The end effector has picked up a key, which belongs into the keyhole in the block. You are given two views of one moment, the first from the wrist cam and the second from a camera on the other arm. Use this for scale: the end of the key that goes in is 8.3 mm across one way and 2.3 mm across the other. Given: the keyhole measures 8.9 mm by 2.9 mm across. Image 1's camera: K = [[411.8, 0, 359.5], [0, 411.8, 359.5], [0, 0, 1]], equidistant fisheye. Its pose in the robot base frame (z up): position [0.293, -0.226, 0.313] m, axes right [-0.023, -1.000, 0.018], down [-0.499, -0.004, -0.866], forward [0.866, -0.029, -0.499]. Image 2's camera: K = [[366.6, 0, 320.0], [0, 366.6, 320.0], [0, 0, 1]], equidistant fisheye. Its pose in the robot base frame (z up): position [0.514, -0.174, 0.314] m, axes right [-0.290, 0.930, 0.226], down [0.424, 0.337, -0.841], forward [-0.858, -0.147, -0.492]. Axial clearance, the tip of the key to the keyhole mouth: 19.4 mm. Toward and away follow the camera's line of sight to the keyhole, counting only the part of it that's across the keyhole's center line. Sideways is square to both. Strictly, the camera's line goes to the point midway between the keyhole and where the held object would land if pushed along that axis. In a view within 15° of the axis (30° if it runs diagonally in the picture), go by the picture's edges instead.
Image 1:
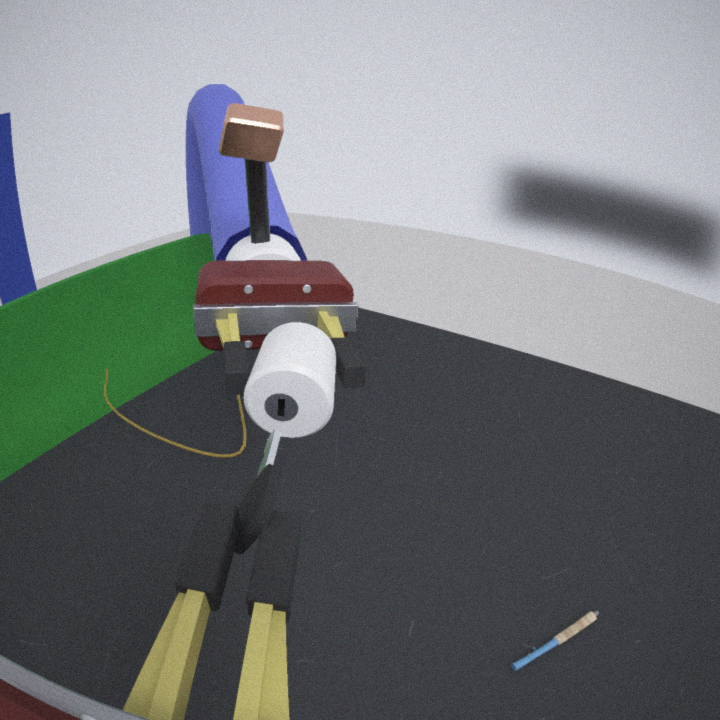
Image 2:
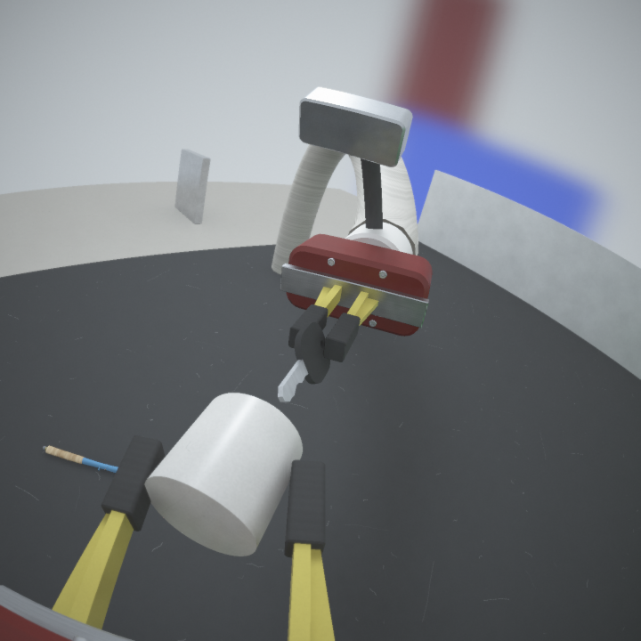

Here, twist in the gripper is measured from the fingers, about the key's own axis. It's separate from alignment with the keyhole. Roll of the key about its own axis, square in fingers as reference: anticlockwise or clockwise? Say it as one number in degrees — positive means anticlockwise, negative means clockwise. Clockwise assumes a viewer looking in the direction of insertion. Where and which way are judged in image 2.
-27

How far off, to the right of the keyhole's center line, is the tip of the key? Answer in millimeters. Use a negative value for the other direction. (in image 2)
-1.0

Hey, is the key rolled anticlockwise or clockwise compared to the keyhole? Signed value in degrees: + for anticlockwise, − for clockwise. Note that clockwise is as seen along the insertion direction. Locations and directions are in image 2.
-27

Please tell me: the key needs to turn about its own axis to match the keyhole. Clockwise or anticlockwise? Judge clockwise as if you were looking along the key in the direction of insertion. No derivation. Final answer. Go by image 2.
Anticlockwise

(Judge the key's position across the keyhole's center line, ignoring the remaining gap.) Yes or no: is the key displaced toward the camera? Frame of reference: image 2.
Yes

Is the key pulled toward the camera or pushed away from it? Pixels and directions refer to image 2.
pulled

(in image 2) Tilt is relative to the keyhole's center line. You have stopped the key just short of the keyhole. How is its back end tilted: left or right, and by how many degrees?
Right, 2°

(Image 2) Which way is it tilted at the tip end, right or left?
left
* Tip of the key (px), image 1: [274, 432]
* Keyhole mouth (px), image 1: [281, 407]
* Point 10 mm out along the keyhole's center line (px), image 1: [277, 422]
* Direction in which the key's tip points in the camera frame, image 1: [0.01, -0.48, 0.87]
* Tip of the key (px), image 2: [281, 399]
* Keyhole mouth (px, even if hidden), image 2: [261, 436]
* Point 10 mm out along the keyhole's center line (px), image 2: [272, 418]
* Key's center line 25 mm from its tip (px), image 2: [304, 366]
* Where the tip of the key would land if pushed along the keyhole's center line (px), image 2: [261, 431]
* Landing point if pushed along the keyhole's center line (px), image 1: [281, 402]

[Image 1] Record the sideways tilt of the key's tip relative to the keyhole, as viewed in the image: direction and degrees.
Right, 2°

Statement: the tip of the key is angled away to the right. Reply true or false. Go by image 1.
true

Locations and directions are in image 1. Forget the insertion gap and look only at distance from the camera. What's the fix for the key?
Move it away from the camera.

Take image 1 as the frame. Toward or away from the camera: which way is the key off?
Toward the camera
